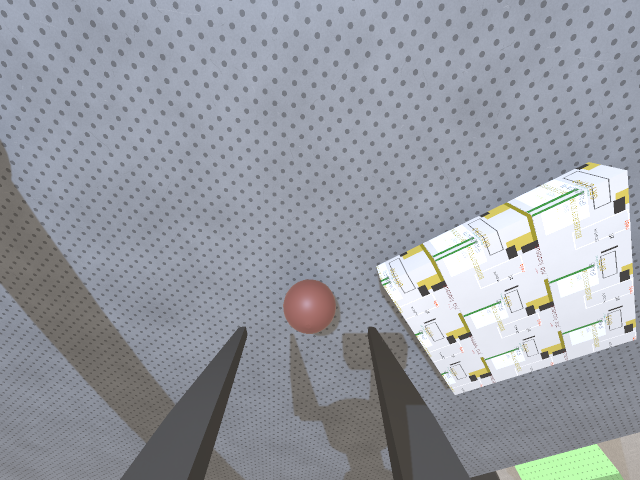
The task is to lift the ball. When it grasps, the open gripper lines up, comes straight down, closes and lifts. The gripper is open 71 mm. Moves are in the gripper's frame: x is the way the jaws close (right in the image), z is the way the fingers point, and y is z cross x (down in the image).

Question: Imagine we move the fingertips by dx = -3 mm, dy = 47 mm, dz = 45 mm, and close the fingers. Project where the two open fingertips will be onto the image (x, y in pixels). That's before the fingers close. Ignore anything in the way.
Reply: [266, 327] and [351, 327]

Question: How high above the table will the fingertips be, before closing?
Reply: 25 mm

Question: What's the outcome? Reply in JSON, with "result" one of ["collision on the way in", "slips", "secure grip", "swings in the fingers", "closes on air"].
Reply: {"result": "slips"}

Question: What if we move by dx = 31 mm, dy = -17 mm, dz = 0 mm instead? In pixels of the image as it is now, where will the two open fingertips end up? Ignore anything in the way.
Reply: [297, 308] and [427, 308]

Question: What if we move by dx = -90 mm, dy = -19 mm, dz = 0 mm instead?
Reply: [79, 305] and [206, 305]

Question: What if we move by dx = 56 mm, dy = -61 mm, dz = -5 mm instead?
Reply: [346, 243] and [507, 243]

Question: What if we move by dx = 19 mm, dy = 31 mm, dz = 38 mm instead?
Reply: [290, 319] and [382, 319]
